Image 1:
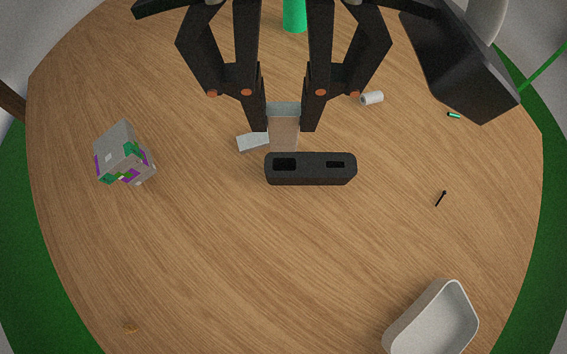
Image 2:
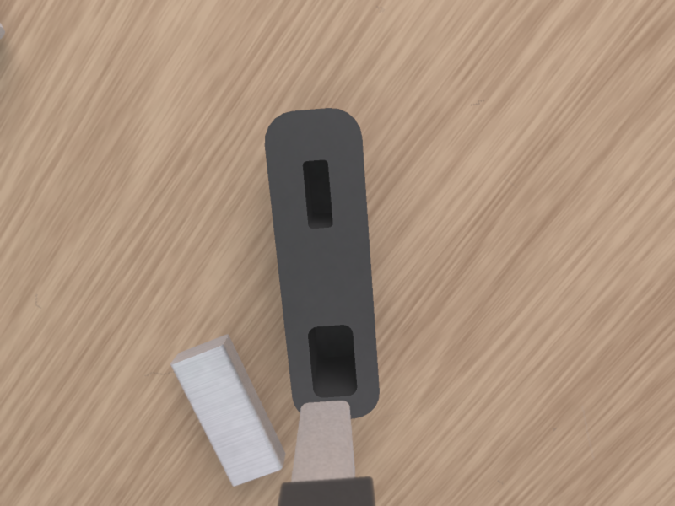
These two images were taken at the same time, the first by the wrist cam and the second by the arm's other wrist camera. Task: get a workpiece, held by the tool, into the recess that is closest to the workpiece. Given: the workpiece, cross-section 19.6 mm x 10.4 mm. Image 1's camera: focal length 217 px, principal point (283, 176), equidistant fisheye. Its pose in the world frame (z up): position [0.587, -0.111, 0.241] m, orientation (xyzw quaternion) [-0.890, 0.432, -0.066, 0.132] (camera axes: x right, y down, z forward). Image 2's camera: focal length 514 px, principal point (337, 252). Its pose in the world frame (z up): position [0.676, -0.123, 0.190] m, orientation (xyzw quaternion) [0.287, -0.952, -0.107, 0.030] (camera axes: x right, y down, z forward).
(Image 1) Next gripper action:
It's lined up and straight, so guide it straight in.
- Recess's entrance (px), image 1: (284, 164)
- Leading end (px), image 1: (283, 145)
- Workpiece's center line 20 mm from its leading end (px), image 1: (283, 133)
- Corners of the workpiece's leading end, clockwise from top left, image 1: (270, 139), (296, 139), (296, 152), (270, 152)
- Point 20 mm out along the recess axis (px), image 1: (284, 155)
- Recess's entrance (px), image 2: (332, 361)
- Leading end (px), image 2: (328, 443)
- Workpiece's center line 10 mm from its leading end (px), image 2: (327, 472)
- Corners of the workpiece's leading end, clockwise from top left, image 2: (300, 403), (349, 399), (355, 481), (308, 484)
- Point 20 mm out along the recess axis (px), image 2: (331, 395)
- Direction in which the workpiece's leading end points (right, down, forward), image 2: [0.00, -0.22, 0.97]
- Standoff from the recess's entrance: 39 mm
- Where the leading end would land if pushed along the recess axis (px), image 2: (331, 364)
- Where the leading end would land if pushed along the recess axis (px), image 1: (283, 163)
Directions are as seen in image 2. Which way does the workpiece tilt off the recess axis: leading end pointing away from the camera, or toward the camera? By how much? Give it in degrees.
0.2 deg toward
